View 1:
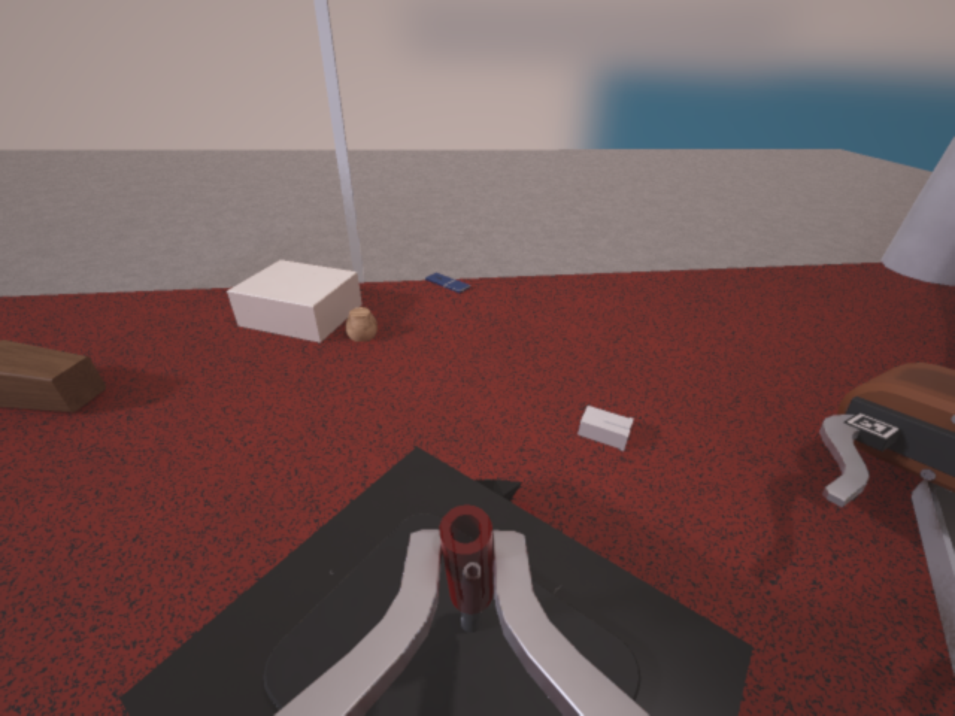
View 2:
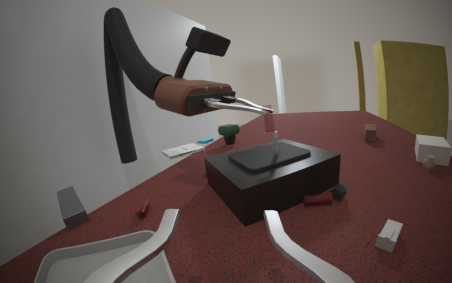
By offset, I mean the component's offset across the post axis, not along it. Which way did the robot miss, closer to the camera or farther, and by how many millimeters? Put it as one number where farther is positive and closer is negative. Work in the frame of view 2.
+2.2 mm
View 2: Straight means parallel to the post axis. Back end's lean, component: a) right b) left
b
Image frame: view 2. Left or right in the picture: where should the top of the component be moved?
Right
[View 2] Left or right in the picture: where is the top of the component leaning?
Left
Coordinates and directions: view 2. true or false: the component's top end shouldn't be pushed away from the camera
true
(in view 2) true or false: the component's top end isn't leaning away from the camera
false
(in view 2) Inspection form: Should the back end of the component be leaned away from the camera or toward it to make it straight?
The back end should be leaned 5° toward the camera.
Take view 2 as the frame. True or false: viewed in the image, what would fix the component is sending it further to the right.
True
